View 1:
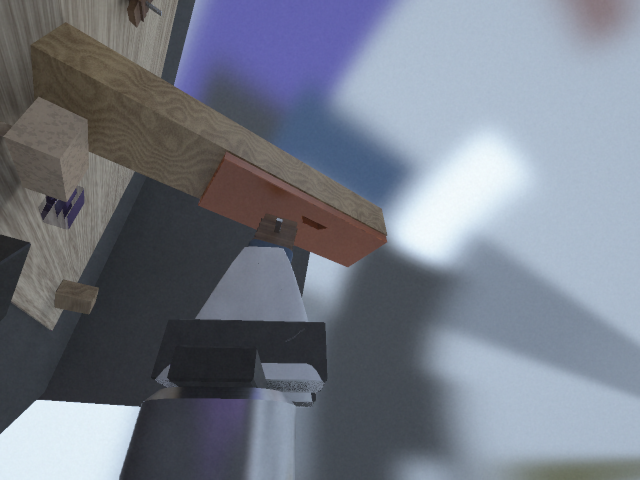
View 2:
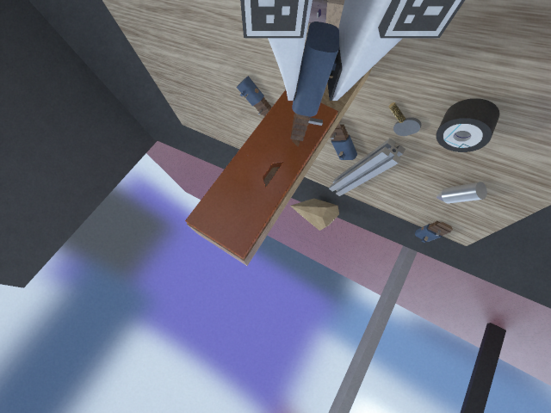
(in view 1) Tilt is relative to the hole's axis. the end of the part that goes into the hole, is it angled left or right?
right

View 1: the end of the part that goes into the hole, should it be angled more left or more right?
left

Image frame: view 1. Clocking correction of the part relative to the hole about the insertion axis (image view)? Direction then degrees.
CW 23 deg

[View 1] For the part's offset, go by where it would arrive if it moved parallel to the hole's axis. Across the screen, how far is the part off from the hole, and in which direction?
18.1 mm to the left

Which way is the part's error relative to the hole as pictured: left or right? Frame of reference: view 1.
Left

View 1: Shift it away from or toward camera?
Away

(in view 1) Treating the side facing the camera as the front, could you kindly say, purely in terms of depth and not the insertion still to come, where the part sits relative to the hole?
In front of it

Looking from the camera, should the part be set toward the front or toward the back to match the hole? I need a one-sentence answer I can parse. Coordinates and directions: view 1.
It should be set toward the back.

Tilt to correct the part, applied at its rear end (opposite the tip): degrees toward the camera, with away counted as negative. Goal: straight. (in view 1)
-6°

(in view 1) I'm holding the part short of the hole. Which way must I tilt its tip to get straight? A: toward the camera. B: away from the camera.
A
